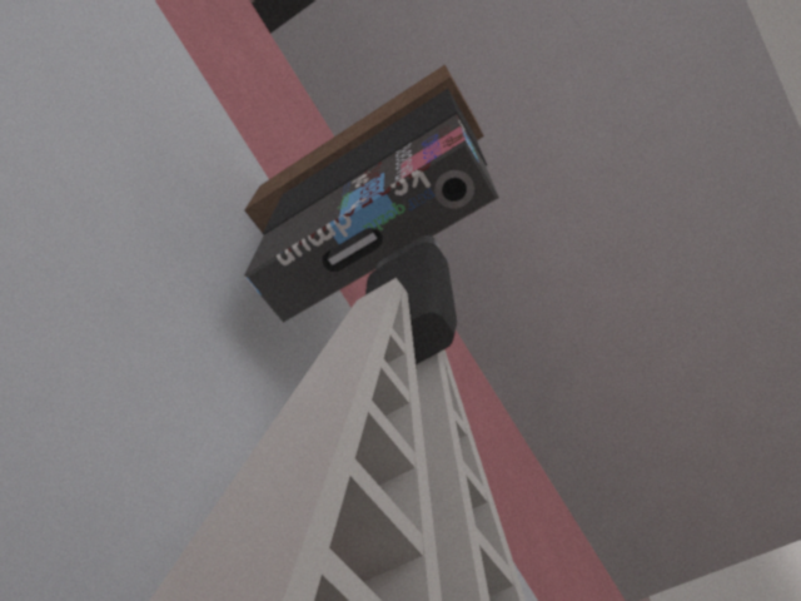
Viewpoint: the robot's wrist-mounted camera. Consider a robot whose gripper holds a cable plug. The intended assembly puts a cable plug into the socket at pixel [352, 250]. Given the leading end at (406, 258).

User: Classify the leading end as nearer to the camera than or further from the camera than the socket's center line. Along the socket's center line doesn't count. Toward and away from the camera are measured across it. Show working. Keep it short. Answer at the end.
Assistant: Leading end at (406, 258), socket at (352, 250)
Gap along the axis ≈ 8.0 mm
Pushed straight in, it lands at (406, 246)
Its miss has a component of 8.1 px nearer to the camera
Scale that way ≈ 3.26 px/mm
Offset = 8.1 / 3.26 = 2.5 mm
Final answer: Nearer
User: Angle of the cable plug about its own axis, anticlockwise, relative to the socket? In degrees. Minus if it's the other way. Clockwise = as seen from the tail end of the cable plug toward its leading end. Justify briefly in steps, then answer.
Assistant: Across its leading end, its midline runs from (377, 275) to (436, 240)
Matched to the socket, that would run from (377, 275) to (437, 240)
So it's rolled about 0°
Final answer: 0
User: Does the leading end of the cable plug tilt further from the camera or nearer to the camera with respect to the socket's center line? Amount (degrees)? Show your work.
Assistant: Leading end at (406, 258)
20 mm back along its center line: (407, 292)
If it were straight, that would be at (407, 292)
The difference has a component of 0.0 px nearer to the camera
At about 3.66 px/mm, that's 0.0 / 3.66 = 0.0 mm
Its tail end leans asin(0.0 / 20) = 0° that way
Final answer: 0°
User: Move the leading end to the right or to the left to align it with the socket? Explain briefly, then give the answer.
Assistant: Leading end at (406, 258), socket at (352, 250)
Gap along the axis ≈ 8.0 mm
Pushed straight in, it lands at (406, 246)
Its miss has a component of 54.1 px to the right
Scale that way ≈ 3.55 px/mm
Offset = 54.1 / 3.55 = 15.2 mm
Final answer: Left
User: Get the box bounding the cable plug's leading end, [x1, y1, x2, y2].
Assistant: [375, 235, 438, 280]
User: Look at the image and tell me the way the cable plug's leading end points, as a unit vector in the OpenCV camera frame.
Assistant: [0.00, -0.47, 0.88]
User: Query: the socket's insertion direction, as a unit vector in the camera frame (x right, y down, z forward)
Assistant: [0.00, -0.47, 0.88]
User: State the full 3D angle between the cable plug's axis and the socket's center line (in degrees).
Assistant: 0°
